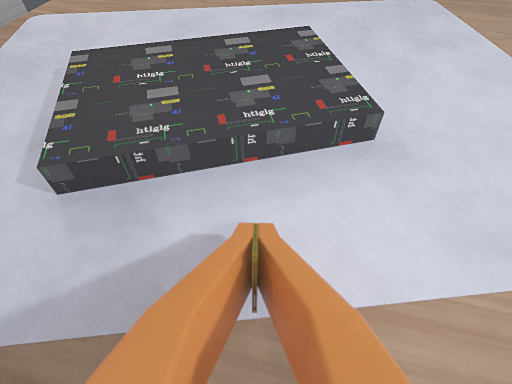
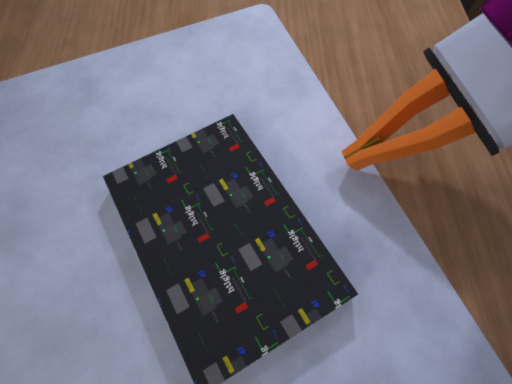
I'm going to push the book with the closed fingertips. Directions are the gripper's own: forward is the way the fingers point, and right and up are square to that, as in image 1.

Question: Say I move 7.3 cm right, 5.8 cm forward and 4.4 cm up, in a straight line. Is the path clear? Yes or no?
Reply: Yes

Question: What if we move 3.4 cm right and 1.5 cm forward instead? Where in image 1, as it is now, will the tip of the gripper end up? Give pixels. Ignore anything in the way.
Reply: (322, 235)

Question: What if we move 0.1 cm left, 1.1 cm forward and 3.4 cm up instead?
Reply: (255, 171)

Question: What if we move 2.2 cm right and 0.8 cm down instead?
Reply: (302, 262)

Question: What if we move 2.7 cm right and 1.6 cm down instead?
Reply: (310, 277)
